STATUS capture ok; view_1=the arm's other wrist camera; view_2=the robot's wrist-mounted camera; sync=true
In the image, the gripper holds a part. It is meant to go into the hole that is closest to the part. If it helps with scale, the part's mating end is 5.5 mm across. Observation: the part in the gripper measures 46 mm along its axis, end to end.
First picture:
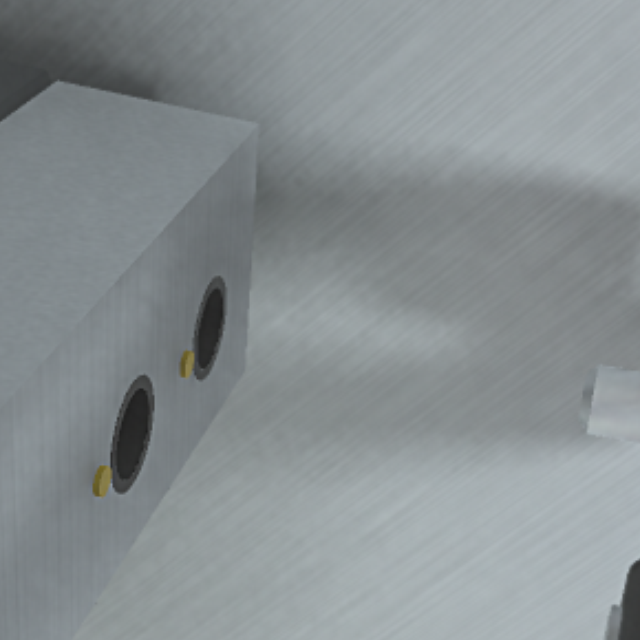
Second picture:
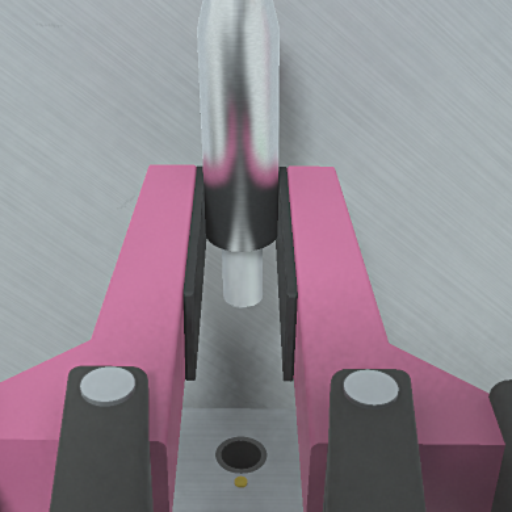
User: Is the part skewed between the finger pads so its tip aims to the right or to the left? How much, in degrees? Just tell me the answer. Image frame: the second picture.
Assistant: right, 2°

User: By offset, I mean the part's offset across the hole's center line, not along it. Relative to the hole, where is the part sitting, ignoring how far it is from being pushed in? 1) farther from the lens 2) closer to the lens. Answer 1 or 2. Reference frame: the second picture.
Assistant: 1

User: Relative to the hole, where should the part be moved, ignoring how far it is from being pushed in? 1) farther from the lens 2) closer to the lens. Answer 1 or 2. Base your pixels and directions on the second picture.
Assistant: 2

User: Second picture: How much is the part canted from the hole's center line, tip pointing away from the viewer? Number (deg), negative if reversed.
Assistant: 1

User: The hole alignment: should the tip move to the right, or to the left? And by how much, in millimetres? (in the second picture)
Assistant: 0 mm

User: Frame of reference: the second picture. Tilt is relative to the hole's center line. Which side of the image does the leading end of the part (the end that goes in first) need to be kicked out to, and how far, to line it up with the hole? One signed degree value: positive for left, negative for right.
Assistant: 2°

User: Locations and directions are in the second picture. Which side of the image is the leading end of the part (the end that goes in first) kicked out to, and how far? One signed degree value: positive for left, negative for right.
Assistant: -2°
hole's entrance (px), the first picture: [209, 328]
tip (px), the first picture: [582, 397]
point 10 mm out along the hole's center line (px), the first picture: [343, 354]
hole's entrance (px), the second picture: [241, 454]
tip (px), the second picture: [243, 300]
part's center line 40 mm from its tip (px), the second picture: [237, 17]
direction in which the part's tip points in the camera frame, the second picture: [0.02, 0.85, 0.52]
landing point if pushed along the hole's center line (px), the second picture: [241, 451]
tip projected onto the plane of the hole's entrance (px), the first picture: [212, 323]

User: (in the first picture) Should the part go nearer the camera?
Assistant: Yes

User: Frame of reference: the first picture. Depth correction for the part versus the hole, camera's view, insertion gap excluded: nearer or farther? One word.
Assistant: nearer
